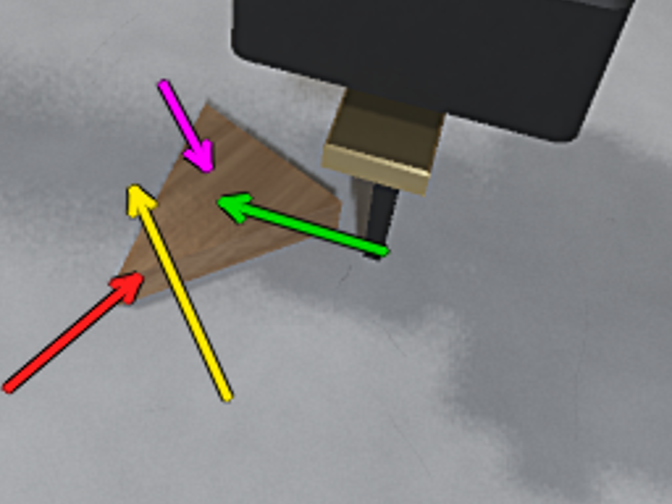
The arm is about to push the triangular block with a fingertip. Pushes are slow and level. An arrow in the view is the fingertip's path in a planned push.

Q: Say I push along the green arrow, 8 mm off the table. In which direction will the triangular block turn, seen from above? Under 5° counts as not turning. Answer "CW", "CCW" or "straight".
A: CCW
